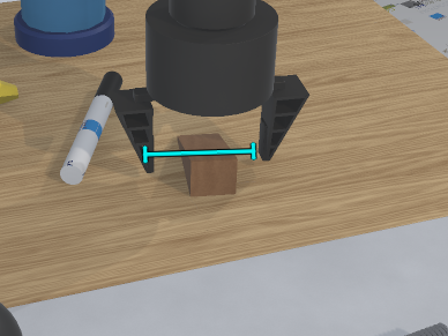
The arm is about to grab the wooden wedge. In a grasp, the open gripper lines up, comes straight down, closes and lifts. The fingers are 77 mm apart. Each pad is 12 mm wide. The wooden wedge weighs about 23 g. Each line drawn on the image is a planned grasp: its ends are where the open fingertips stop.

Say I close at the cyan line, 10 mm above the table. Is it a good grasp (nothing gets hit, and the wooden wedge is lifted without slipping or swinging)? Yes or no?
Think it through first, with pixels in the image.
Open fingertips: (145, 154) and (253, 151)
Way in: clear.
The fingers overlap it by 8 mm from their tips.
Width at the pads: 31 mm
Once gripped, the pads press on it head-on.
Weight: about 23 g
Center of mass: (207, 161), 11 mm horizontally from the middle of where it's gripped
The pads can hold that.
Answer: Yes
